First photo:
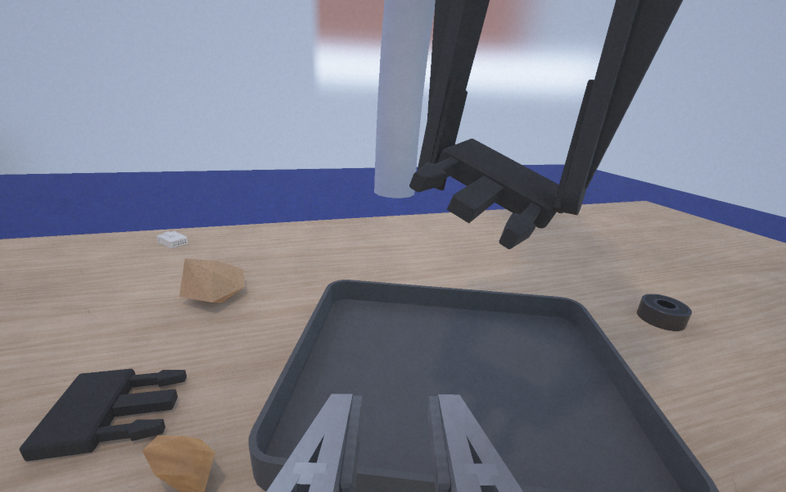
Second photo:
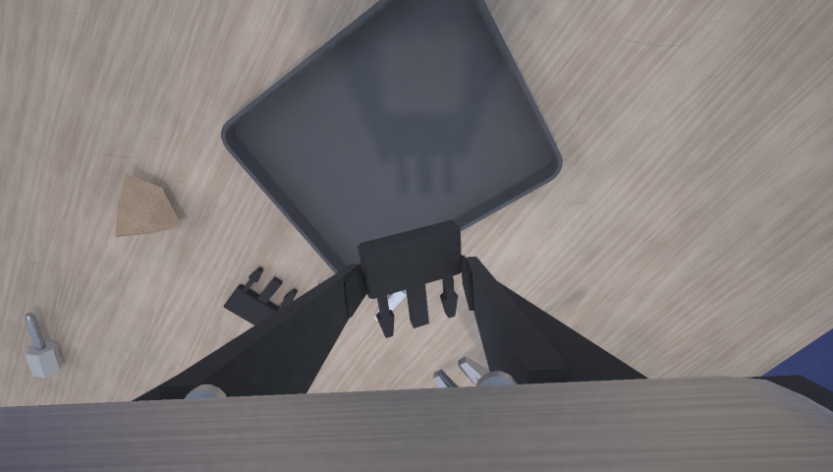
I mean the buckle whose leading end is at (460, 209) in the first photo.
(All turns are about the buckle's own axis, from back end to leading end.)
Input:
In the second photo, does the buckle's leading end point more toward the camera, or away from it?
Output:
away
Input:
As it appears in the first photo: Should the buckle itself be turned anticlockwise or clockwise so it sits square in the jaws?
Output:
anticlockwise
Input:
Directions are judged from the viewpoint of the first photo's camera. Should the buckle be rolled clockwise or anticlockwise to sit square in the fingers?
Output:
anticlockwise
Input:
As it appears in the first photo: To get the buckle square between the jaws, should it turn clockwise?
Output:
no
